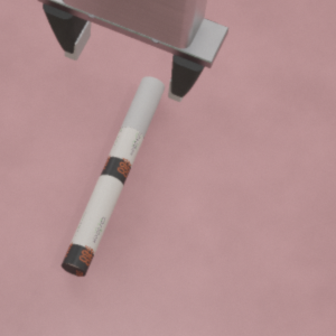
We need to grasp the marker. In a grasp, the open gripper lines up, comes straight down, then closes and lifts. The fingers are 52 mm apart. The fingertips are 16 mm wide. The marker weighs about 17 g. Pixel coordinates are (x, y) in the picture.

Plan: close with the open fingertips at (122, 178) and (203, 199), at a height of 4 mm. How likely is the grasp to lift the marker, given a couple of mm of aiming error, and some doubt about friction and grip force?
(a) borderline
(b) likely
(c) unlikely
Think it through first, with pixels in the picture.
Way in: a finger hits the marker at (110, 179).
Answer: c
